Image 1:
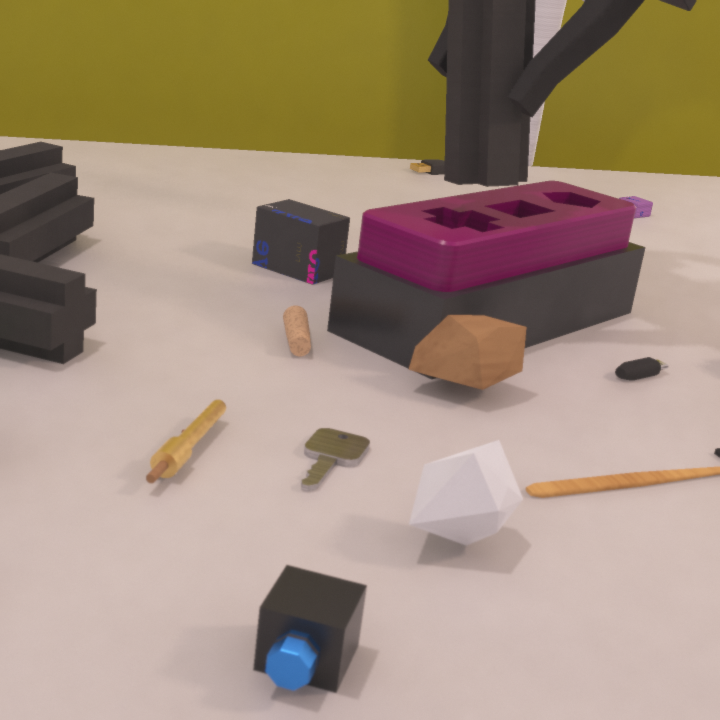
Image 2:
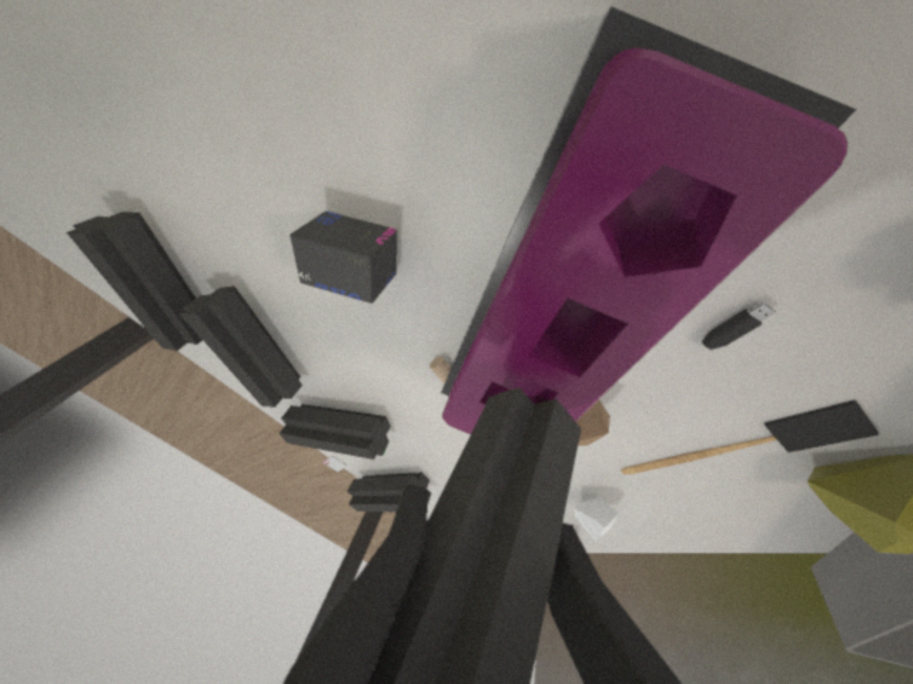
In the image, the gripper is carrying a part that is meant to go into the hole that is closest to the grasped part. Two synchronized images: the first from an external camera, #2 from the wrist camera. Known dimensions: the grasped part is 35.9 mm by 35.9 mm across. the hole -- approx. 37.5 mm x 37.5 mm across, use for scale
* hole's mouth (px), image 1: (462, 219)
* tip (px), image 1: (485, 181)
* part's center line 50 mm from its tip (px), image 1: (489, 72)
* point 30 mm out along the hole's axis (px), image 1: (472, 156)
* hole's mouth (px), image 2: (522, 407)
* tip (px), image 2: (530, 423)
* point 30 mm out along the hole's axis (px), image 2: (512, 465)
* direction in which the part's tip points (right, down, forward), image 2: [0.41, -0.57, 0.71]
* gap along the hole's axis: 1.72 cm
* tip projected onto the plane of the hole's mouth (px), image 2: (535, 392)
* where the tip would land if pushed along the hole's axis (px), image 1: (480, 216)

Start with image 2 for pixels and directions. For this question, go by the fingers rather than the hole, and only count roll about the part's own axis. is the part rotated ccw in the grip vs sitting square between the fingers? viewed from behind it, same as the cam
no

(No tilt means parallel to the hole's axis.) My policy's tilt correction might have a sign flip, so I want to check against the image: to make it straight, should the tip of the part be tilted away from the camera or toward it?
The tip should be tilted toward the camera.

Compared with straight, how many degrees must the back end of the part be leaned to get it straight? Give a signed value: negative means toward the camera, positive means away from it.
+3°

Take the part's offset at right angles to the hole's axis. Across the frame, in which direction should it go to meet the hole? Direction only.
left

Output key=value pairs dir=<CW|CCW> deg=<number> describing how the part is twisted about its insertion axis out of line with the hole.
dir=CW deg=27

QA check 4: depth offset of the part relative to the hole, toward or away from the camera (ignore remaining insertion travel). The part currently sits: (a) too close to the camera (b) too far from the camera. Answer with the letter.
a

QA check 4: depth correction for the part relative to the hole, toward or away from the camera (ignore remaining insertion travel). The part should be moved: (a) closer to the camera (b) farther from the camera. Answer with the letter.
b

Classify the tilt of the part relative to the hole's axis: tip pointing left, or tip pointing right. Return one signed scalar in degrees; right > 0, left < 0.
8
